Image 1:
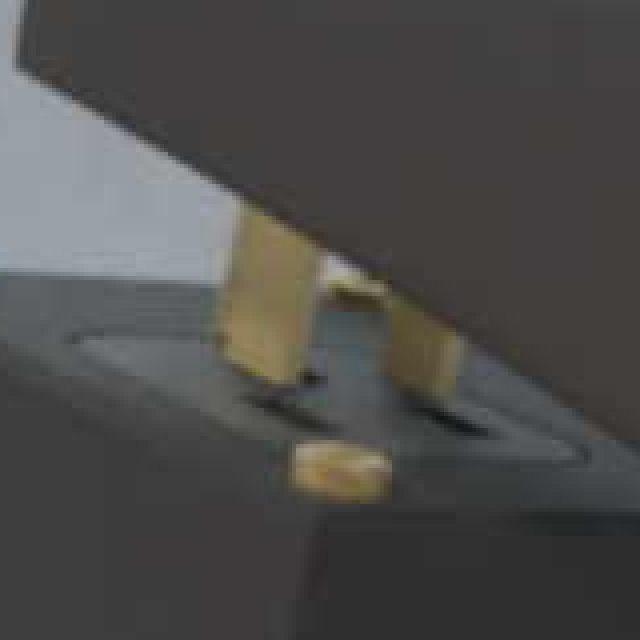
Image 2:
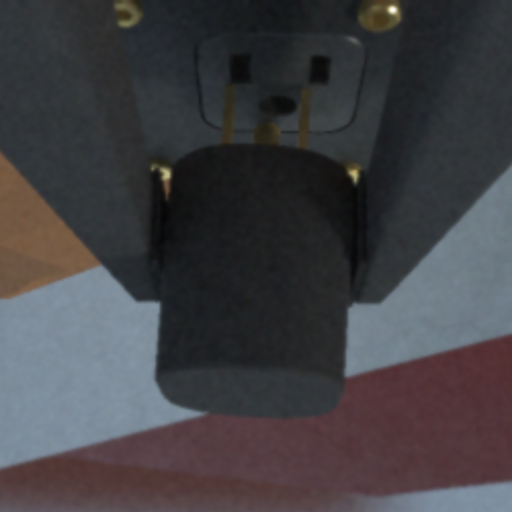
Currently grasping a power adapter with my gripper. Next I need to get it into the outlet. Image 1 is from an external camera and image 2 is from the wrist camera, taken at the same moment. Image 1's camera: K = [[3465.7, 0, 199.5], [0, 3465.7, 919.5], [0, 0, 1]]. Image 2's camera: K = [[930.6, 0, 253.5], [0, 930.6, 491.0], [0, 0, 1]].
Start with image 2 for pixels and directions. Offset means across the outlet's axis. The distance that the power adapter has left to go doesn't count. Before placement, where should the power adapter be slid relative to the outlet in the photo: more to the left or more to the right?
It should be slid more to the right.

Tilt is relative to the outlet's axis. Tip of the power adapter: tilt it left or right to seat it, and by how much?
Left by 2°

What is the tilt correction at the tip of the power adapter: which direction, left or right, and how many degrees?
Left, 2°

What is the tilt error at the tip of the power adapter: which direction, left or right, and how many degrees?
Right, 2°

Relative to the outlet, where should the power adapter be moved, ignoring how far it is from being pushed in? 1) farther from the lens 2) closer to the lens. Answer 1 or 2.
2
